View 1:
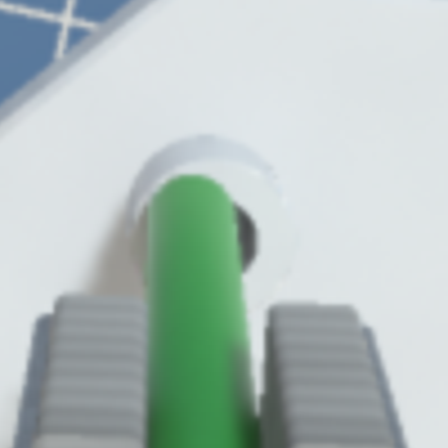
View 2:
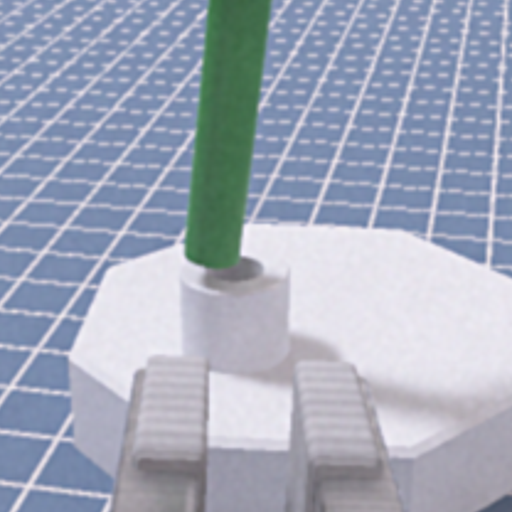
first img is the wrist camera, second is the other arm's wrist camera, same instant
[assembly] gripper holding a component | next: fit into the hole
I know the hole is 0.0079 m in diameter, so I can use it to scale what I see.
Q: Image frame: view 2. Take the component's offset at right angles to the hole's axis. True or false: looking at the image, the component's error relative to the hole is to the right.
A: False

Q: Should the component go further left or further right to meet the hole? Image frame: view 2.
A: right

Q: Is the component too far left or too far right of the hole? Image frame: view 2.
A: left

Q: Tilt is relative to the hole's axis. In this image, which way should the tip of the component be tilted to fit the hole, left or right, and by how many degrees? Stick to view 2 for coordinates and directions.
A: Right, 6 degrees

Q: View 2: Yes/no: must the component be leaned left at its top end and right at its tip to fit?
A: yes

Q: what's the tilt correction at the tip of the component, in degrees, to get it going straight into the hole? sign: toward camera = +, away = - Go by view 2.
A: +2°

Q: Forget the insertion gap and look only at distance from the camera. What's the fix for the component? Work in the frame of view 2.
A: Move it away from the camera.
